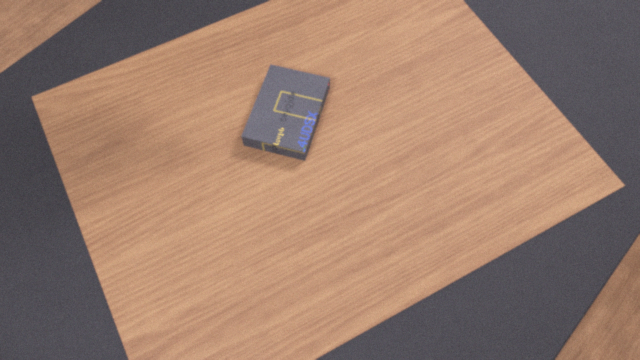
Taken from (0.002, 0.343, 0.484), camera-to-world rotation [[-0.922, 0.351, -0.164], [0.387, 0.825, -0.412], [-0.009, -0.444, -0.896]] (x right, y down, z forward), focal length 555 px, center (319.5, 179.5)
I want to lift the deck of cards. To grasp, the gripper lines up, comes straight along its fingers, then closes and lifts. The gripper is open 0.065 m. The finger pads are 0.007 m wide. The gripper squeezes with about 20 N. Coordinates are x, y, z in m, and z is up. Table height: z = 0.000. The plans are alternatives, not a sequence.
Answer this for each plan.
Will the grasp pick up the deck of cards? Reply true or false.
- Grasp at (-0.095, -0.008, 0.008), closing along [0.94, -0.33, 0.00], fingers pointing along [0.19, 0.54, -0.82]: false
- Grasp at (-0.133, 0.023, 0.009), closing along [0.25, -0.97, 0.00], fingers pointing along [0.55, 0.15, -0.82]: false
